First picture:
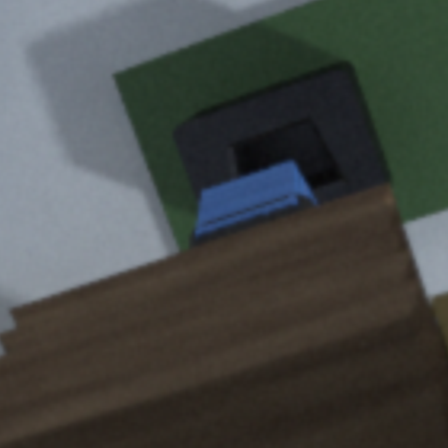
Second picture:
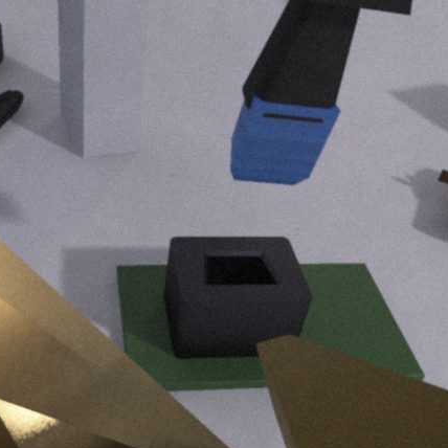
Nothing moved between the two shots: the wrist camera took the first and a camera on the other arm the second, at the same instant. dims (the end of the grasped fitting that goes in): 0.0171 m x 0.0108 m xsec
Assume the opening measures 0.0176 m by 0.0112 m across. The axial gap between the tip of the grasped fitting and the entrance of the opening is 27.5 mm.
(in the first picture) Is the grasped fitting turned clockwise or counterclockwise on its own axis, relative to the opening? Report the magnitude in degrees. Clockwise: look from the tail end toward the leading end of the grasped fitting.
Clockwise, 0.9°

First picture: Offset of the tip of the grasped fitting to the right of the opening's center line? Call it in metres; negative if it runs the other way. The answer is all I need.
0.000

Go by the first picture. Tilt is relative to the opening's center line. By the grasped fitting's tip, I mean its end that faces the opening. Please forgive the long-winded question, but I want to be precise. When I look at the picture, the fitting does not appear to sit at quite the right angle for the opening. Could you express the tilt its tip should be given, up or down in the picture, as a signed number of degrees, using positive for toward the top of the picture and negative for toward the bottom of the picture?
-7.4°

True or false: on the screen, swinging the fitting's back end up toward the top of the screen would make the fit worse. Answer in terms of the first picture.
False

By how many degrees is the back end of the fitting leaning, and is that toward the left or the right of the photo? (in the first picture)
7.3°, toward the right.
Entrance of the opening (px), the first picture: x=281, y=166
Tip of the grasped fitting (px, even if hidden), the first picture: x=260, y=201
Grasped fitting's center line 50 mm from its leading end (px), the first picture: x=259, y=370
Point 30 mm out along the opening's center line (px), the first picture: x=257, y=205
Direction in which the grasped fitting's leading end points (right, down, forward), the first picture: [0.00, -0.38, 0.93]
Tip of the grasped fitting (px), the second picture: x=260, y=169
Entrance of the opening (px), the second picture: x=238, y=267
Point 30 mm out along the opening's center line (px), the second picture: x=263, y=159
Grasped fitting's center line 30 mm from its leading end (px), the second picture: x=311, y=40
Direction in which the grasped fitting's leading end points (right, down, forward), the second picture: [-0.17, 0.59, 0.79]
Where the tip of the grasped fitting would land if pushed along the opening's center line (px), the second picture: x=238, y=267
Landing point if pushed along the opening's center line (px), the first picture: x=281, y=166

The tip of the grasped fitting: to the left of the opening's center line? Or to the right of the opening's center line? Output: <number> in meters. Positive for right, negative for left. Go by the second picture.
0.000
